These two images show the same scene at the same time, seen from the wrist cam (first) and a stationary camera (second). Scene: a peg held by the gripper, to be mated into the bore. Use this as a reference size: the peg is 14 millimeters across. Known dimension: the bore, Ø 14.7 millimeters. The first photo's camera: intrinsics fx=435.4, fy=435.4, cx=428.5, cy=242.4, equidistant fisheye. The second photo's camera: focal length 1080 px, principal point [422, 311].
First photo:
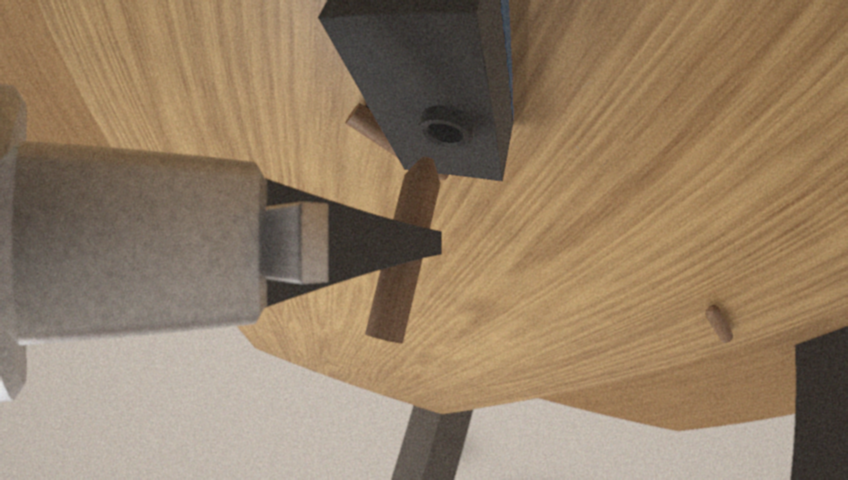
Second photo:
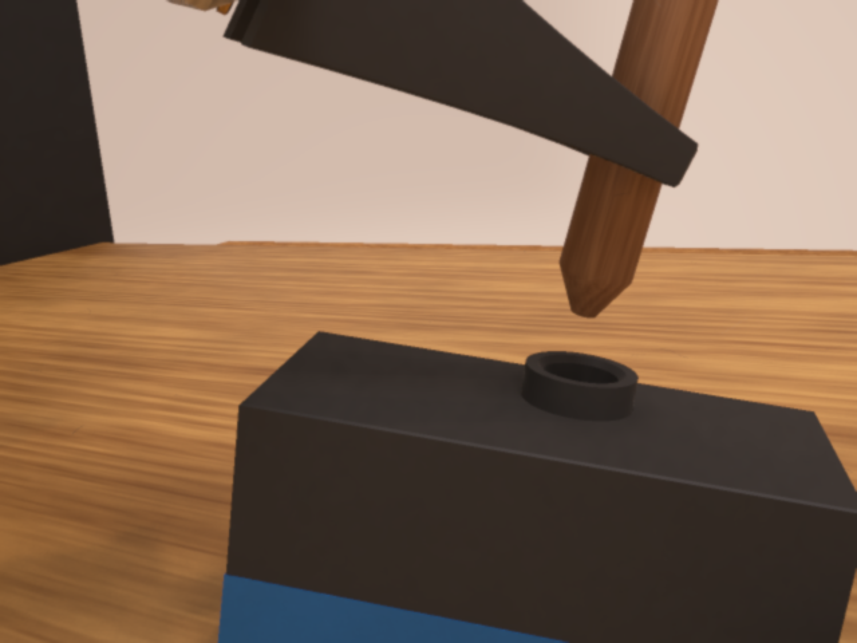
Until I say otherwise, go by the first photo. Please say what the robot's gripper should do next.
Tilt the peg's rear end 7° toward the viewer, pivoting on its tip. Shift the peg 0.0039 m to the right. Then push it straight in.
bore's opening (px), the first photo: [444, 135]
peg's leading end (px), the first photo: [427, 159]
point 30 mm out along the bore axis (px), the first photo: [426, 205]
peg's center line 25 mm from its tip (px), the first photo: [411, 222]
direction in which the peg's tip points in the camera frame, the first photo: [0.23, -0.96, 0.15]
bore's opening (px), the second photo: [581, 368]
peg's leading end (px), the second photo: [583, 313]
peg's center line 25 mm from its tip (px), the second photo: [620, 185]
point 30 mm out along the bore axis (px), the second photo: [606, 216]
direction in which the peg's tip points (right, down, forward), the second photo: [-0.23, 0.93, 0.30]
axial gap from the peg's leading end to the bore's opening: 0.0117 m
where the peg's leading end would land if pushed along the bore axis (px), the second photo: [573, 372]
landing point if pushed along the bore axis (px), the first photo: [434, 133]

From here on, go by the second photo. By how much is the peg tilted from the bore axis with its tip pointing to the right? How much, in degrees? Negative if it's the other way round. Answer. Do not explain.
-7

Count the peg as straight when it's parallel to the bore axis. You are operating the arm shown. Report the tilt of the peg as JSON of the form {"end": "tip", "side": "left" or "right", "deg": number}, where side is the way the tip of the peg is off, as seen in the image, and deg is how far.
{"end": "tip", "side": "left", "deg": 7}

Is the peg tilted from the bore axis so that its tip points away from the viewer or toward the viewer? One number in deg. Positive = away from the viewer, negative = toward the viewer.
+1

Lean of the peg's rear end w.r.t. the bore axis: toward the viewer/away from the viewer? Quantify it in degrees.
1° toward
